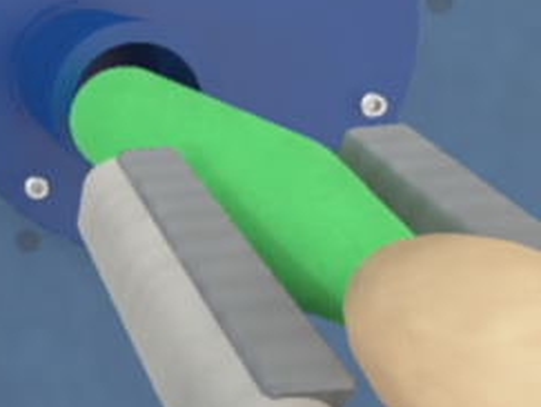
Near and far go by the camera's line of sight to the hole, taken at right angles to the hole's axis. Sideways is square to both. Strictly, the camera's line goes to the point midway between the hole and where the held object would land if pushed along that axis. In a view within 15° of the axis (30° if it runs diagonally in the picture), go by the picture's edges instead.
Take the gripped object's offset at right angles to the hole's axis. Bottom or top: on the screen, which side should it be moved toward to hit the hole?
top

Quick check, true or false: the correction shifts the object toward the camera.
False

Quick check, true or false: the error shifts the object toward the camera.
True

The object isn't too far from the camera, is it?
No, it isn't.
